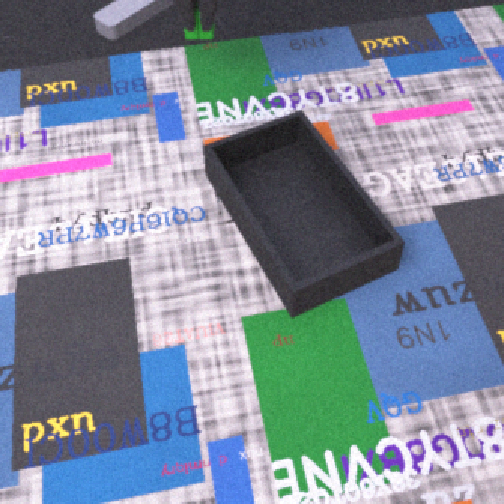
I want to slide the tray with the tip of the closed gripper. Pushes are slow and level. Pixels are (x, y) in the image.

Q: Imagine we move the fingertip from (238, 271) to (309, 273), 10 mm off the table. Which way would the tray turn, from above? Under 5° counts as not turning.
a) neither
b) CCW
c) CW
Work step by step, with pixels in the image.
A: In the image, it goes mostly right.
The center of mass is at (296, 210).
The push's line passes below the center of mass.
Pushing right, below the center of mass, turns it counterclockwise.
Answer: b
